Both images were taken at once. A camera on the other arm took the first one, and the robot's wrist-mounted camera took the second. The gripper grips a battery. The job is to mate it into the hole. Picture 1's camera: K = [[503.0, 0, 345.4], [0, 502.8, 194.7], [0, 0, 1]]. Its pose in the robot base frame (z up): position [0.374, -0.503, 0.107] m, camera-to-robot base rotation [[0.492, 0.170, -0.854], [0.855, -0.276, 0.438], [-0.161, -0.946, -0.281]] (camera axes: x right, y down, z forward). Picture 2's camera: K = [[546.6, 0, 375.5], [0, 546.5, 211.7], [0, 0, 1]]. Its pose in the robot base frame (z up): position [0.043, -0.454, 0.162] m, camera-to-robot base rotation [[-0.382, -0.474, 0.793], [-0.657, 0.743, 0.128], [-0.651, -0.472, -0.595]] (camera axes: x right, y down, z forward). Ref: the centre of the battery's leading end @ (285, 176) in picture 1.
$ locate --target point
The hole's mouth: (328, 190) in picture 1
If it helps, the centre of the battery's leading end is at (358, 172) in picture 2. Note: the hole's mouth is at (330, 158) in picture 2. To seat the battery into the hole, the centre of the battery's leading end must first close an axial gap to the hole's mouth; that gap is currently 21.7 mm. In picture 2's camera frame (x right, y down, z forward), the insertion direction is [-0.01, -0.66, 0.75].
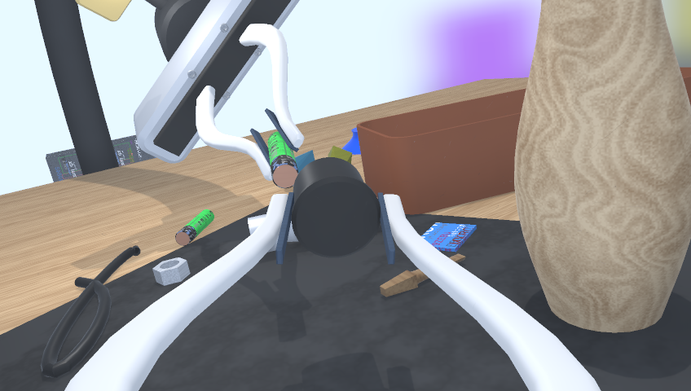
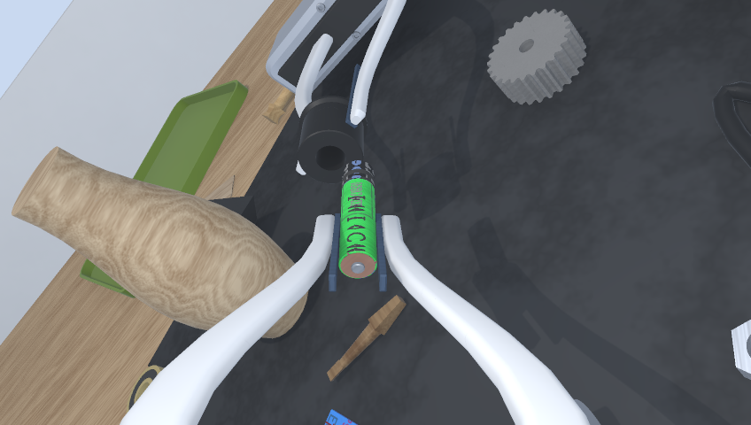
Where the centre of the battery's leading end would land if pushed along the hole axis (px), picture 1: (287, 198)
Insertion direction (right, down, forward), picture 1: [0.14, 0.38, -0.91]
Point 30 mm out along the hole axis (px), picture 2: (326, 210)
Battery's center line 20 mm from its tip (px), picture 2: (358, 210)
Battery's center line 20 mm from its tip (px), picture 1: (282, 159)
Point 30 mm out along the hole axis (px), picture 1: (320, 162)
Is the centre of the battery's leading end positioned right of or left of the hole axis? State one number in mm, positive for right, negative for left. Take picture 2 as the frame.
10.0
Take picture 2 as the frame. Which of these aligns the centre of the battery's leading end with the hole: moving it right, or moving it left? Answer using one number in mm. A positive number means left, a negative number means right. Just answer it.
10.0
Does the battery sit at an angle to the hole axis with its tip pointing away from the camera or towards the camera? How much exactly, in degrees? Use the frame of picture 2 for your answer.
Away, 1.9°
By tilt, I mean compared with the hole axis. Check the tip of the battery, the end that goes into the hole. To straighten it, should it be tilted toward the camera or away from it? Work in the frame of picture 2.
Toward the camera
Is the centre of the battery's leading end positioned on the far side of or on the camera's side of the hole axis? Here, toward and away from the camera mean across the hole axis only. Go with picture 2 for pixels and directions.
Camera's side
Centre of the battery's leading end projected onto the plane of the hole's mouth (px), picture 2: (359, 136)
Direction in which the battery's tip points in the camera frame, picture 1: [0.17, 0.40, -0.90]
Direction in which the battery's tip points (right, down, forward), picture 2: [-0.02, -0.63, 0.78]
